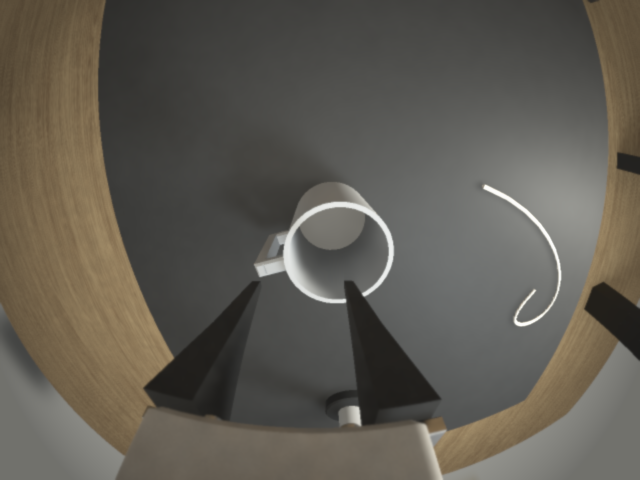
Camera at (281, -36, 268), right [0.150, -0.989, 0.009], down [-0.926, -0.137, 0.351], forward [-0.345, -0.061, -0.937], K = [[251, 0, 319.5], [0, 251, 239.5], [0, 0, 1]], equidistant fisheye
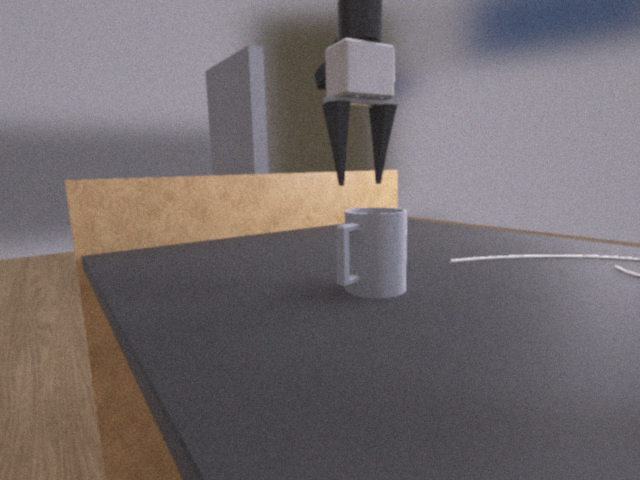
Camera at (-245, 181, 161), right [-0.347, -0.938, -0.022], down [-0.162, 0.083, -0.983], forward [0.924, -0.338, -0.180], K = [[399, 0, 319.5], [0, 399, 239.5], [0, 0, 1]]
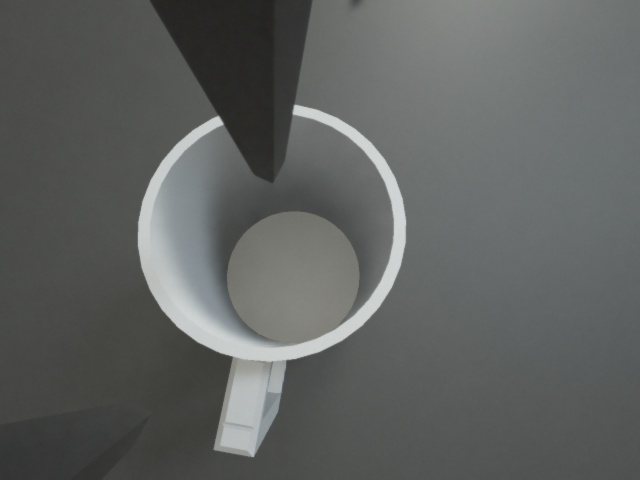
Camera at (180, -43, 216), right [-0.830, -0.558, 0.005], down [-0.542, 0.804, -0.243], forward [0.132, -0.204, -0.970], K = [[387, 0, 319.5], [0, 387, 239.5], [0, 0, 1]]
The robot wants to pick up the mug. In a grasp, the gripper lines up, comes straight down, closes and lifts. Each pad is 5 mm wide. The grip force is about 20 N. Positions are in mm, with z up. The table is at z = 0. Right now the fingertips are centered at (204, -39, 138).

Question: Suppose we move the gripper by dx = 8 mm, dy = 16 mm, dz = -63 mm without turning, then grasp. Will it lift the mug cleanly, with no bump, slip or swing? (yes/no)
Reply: yes

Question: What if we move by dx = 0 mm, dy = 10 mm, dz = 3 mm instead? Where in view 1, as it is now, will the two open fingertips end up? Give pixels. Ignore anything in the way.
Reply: (244, 284) and (328, 284)

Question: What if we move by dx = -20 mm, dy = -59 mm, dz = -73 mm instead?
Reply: (341, 269) and (394, 268)

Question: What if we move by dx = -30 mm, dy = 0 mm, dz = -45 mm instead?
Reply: (270, 287) and (331, 287)

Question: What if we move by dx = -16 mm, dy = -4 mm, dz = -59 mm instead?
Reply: (278, 264) and (338, 264)

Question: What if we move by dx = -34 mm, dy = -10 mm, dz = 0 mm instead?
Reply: (274, 327) and (349, 327)

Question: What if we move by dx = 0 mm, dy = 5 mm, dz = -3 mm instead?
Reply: (254, 280) and (336, 280)

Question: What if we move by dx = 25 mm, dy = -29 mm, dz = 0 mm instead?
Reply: (314, 253) and (400, 251)
